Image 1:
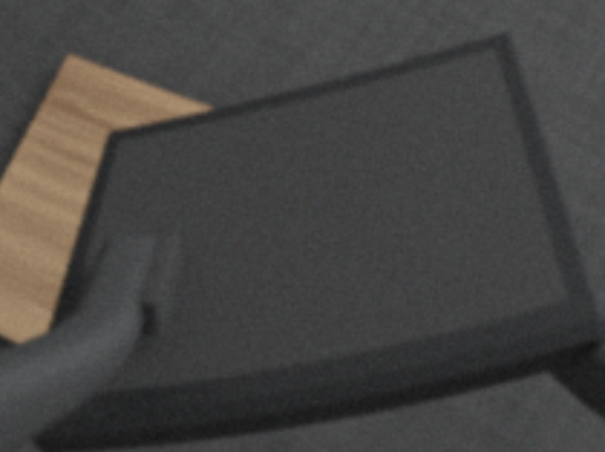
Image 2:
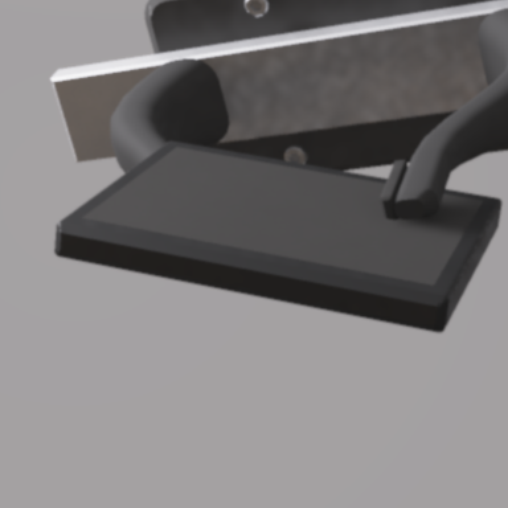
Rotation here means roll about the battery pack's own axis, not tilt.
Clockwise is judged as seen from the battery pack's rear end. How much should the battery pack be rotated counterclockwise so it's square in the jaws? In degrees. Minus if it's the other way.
-17
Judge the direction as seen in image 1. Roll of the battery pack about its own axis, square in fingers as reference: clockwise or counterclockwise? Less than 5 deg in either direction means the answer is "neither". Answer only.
Counterclockwise
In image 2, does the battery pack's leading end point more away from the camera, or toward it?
Toward
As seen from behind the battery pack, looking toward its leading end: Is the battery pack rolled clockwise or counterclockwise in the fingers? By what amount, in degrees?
17 deg counterclockwise
